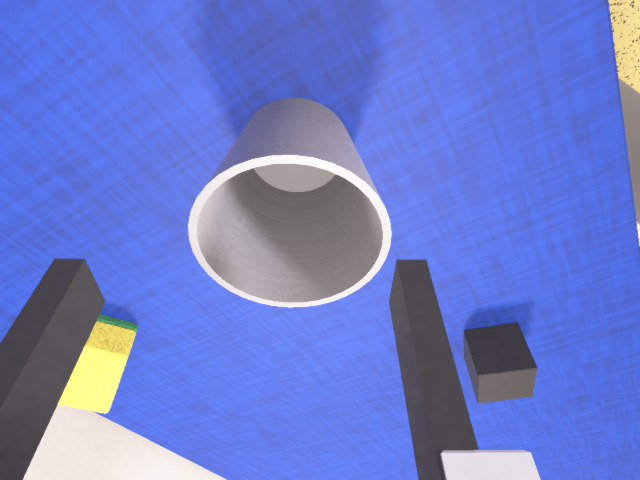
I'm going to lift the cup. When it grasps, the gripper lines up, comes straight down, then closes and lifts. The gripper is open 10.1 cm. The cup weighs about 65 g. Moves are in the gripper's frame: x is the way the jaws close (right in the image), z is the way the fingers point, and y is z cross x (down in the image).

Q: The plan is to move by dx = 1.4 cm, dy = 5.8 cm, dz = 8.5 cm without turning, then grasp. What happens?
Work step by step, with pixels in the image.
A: Open fingertips: [209, 240] and [384, 240]
Their height above the table: 2.9 cm
Way in: clear.
The fingers overlap it by 4.9 cm from their tips.
They meet a corner or a slope.
That's too steep for friction to hold.
Answer: It slips out as the fingers close.
